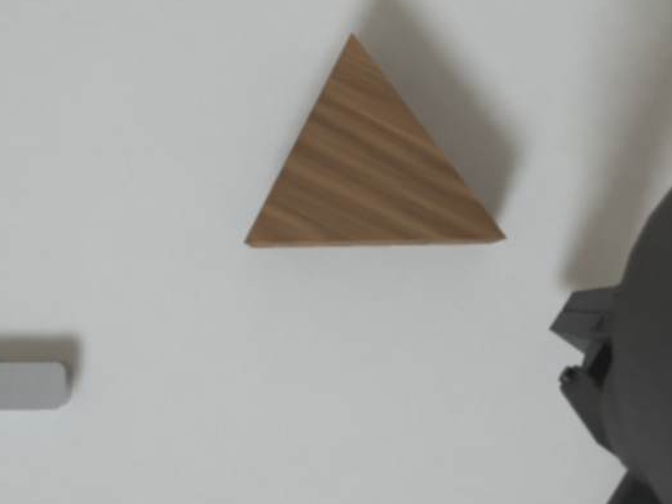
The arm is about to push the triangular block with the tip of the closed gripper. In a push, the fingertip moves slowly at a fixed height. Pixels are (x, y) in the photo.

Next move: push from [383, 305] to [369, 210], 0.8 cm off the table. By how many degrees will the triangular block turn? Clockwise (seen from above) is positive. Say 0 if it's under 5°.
0
